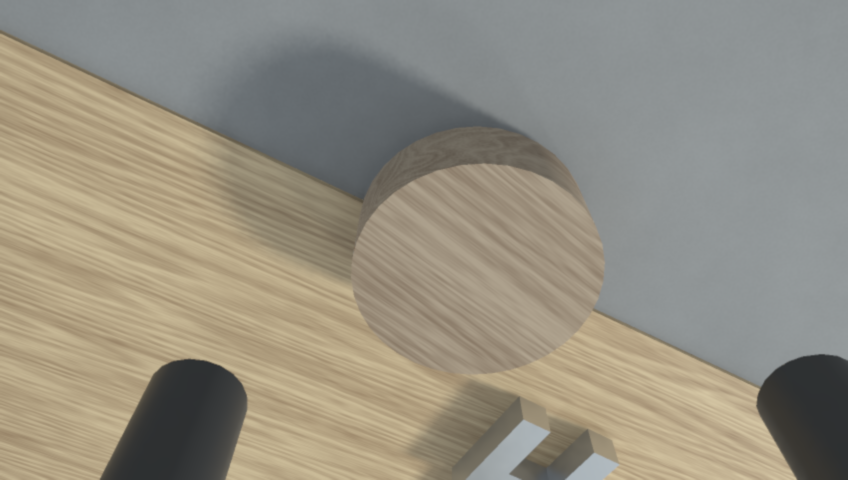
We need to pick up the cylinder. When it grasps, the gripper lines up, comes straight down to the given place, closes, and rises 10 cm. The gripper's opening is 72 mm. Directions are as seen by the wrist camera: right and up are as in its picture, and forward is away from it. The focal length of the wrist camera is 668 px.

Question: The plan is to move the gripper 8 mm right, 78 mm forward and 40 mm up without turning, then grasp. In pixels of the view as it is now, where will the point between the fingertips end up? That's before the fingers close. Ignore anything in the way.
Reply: [499, 166]

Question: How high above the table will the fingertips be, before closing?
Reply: 13 mm

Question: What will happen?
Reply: A finger catches its edge, and pushes it aside.

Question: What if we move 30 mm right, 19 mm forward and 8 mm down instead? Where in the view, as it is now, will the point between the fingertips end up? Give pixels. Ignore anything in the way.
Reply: [662, 411]

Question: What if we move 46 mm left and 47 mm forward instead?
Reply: [259, 340]

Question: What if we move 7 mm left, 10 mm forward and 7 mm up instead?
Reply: [451, 333]

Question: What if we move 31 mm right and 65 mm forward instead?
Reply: [599, 329]

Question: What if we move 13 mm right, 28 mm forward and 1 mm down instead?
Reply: [556, 364]

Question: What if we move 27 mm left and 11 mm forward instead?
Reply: [324, 375]

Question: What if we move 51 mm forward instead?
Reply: [474, 338]
